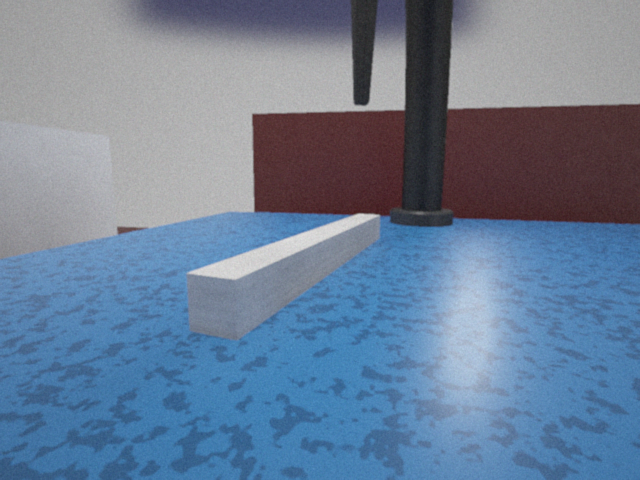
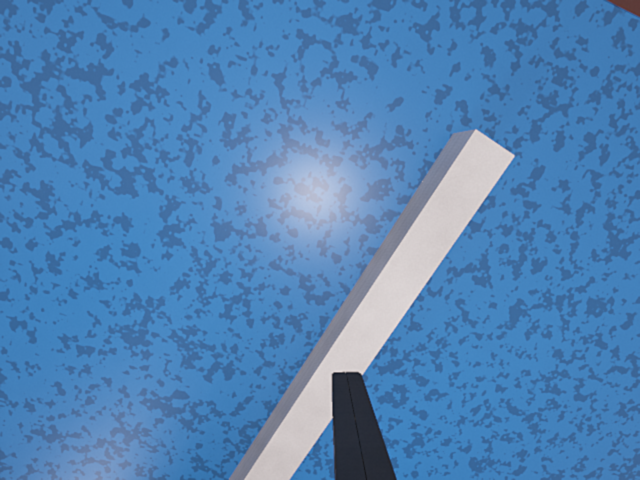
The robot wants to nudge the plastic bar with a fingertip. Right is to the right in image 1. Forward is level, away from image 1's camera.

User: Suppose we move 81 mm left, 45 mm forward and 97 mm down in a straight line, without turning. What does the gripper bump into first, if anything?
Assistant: Nothing
